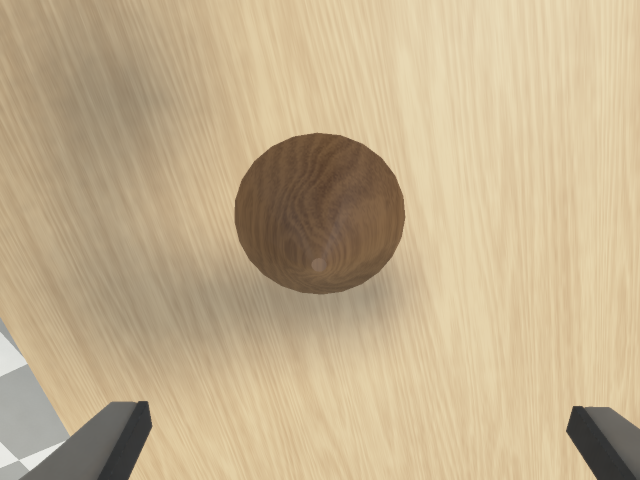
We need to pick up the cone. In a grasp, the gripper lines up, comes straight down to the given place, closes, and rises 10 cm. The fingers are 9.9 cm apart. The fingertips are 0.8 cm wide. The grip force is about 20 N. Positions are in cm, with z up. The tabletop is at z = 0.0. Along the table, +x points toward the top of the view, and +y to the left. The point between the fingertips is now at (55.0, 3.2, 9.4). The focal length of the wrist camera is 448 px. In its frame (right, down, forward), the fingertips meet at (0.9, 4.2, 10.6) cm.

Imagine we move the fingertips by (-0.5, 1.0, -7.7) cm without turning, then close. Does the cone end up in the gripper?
No.
